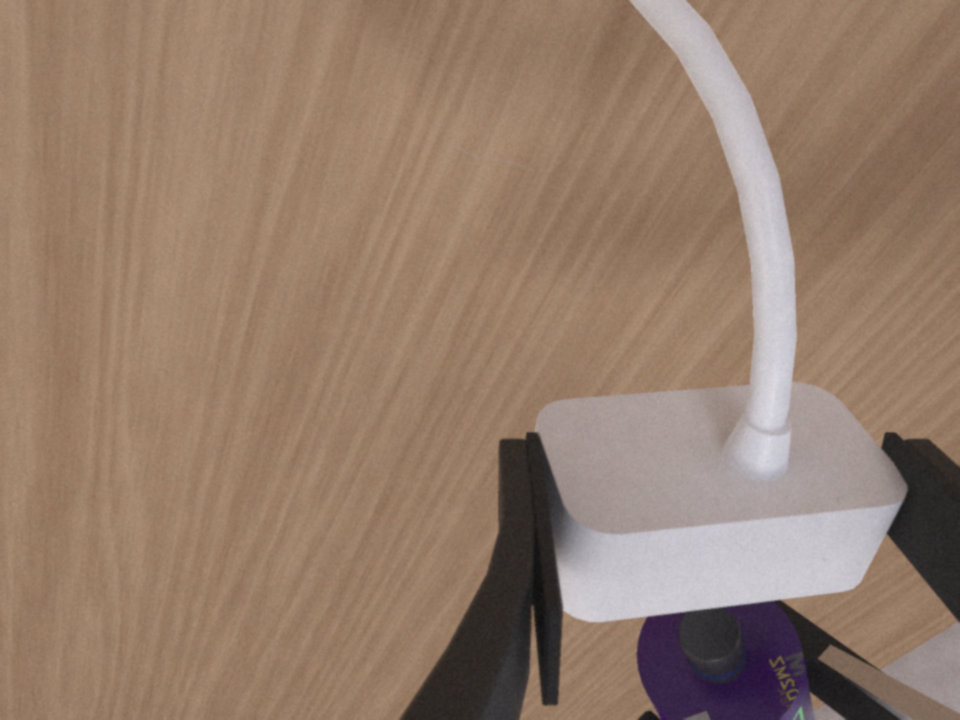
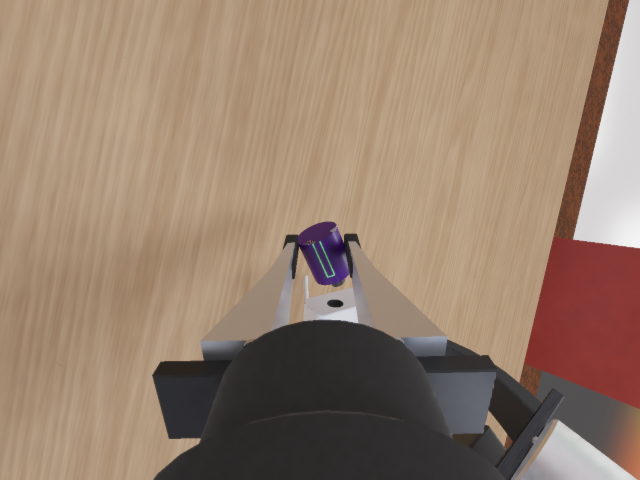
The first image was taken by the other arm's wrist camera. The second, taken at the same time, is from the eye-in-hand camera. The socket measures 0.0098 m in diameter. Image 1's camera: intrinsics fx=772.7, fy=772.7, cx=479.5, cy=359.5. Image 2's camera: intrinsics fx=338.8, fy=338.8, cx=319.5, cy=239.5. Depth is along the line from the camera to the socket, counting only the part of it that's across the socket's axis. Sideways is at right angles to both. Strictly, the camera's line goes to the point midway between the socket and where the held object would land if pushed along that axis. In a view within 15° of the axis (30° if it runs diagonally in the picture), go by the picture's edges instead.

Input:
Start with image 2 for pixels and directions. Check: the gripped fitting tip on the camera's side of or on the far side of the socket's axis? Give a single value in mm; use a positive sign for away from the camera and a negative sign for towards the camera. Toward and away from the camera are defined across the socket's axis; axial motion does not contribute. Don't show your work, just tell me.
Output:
-2.2

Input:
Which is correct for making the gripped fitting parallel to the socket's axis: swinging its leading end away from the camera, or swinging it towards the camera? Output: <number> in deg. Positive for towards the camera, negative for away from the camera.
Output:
10.3

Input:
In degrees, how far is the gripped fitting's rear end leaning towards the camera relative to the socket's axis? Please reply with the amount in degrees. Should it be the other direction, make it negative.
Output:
10.3

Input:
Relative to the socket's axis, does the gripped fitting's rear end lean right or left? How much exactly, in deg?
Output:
left, 22.5 degrees

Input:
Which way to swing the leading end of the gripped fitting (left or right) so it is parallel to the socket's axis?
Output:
left
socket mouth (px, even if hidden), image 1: (724, 546)
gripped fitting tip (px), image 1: (708, 631)
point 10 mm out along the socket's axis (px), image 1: (707, 593)
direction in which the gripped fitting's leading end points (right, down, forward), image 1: [-0.35, -0.66, -0.67]
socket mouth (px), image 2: (335, 303)
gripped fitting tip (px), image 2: (338, 282)
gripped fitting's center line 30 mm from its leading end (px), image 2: (320, 241)
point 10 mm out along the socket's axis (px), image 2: (336, 288)
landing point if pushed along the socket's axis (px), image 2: (337, 305)
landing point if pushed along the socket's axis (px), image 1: (733, 561)
